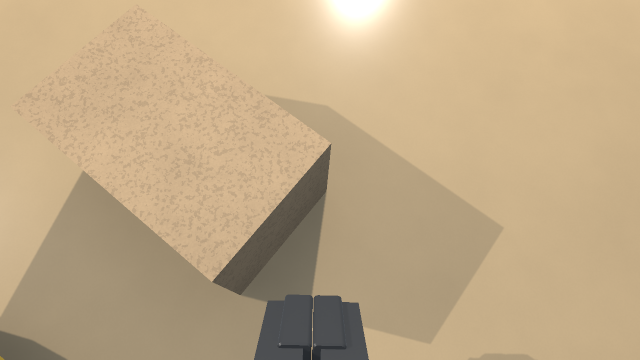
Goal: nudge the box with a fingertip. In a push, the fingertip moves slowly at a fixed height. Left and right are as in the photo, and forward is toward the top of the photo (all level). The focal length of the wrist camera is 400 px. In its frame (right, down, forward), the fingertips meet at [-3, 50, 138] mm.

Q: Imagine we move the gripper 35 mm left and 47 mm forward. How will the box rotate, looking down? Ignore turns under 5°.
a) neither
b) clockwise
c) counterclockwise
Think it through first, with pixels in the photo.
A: The push goes from [312, 325] to [221, 196].
In the photo, it goes mostly up.
The center of mass is at [190, 154]. Projected to the push's height, it's at [175, 133].
The push's line passes through the center of mass.
Pushing up, through the center of mass, slides it with almost no turn.
Answer: a

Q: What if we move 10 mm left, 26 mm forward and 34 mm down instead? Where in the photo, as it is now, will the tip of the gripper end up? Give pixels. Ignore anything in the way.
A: [289, 264]

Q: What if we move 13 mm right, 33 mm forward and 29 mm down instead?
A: [342, 246]
